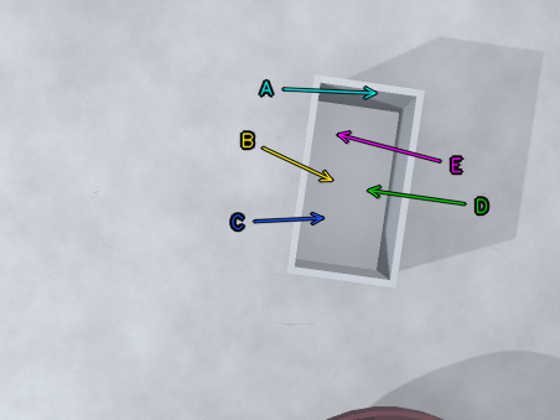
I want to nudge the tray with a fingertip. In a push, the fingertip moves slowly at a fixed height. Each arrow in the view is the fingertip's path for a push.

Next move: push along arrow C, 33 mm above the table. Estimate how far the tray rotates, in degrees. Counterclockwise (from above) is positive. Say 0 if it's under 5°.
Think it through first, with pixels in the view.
The push goes from (254, 221) to (322, 218).
In the view, it goes mostly right.
The center of mass is at (349, 184).
The push's line passes below the center of mass.
Pushing right, below the center of mass, turns it counterclockwise.
Answer: 19
